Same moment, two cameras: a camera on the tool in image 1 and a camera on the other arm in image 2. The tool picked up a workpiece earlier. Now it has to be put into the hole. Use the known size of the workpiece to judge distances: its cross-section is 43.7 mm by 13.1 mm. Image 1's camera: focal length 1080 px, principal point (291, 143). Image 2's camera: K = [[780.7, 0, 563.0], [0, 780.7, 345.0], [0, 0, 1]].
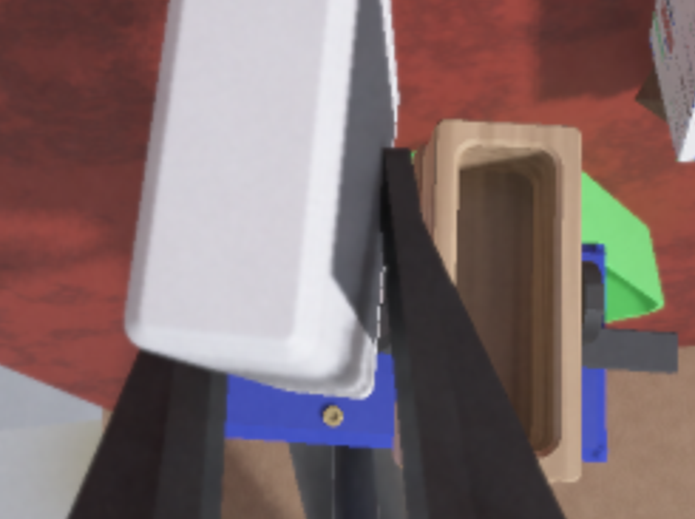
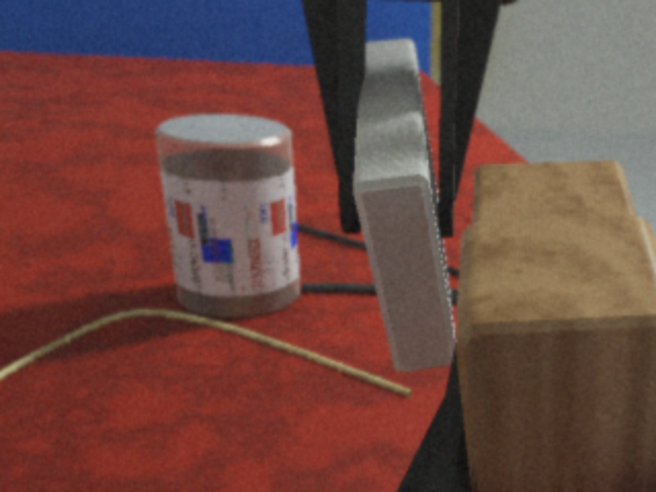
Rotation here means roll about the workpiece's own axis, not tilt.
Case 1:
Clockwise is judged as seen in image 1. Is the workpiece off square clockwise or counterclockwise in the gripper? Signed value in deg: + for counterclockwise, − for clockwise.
-7
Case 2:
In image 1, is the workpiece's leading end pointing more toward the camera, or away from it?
Away
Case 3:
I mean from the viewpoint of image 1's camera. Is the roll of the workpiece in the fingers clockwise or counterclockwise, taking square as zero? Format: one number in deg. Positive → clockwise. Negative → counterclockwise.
7
